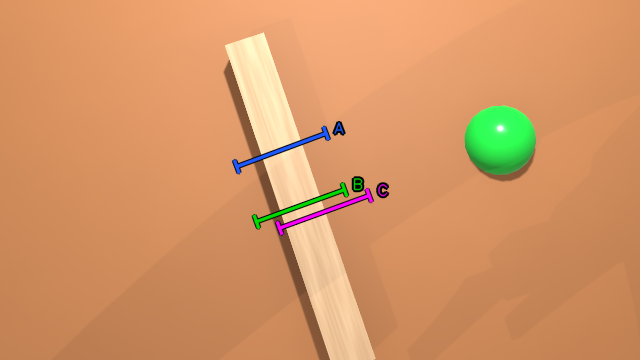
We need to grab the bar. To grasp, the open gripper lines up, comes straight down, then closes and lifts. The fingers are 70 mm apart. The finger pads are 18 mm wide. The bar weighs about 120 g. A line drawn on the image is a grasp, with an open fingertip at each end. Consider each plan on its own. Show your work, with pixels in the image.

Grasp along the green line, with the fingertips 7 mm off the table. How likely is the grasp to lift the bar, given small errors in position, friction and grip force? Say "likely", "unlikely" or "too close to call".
Open fingertips: (256, 221) and (344, 189)
Way in: clear.
The fingers overlap it by 19 mm from their tips.
Width at the pads: 29 mm
Once gripped, the pads press on it head-on.
Weight: about 120 g
Center of mass: (298, 199), 5 mm horizontally from the middle of where it's gripped
The pads can hold that.
Answer: likely

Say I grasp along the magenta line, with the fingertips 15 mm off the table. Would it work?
Open fingertips: (279, 228) and (369, 195)
Way in: clear.
The fingers overlap it by 12 mm from their tips.
Width at the pads: 30 mm
Once gripped, the pads press on it head-on.
Weight: about 120 g
Center of mass: (298, 199), 16 mm horizontally from the middle of where it's gripped
The pads can hold that.
Answer: Yes.
